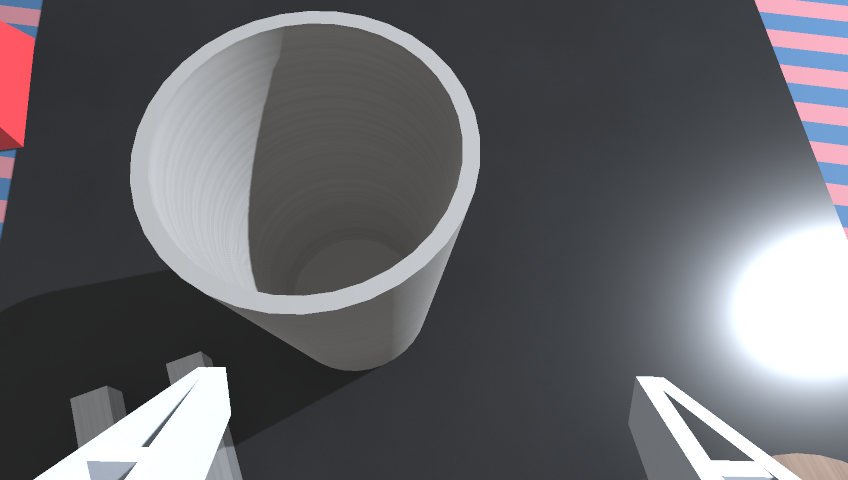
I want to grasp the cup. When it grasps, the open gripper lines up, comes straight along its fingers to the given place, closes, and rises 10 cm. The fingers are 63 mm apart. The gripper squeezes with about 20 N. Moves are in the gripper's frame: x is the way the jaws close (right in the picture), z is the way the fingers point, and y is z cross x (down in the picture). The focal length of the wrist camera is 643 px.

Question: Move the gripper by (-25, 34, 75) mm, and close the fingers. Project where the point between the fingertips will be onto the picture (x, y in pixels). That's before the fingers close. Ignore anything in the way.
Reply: (343, 336)

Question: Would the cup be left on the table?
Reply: Yes
